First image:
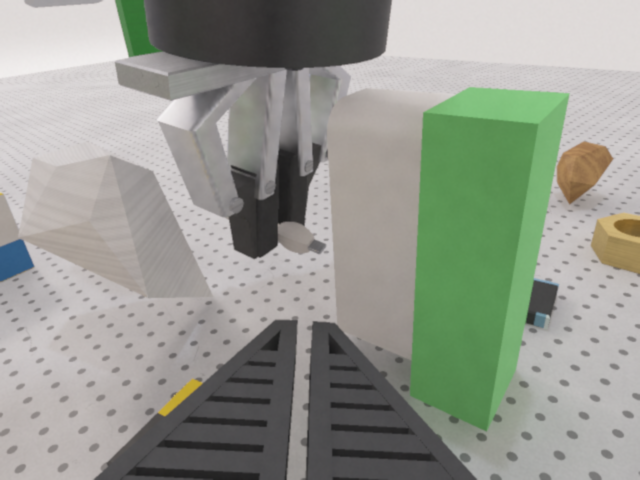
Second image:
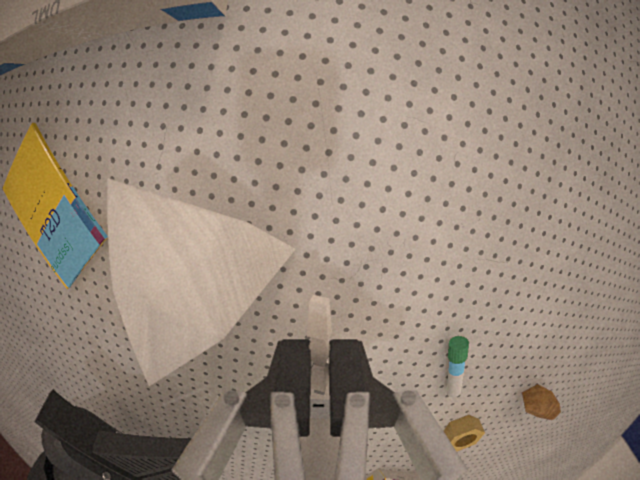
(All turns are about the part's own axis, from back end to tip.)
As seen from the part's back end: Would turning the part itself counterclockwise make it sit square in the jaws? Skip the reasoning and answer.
Yes

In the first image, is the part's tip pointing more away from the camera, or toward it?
Toward

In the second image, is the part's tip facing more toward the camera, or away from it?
Away

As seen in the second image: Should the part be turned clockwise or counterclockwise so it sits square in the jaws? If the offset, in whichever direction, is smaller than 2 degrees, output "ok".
Counterclockwise

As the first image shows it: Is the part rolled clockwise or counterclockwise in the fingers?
Counterclockwise
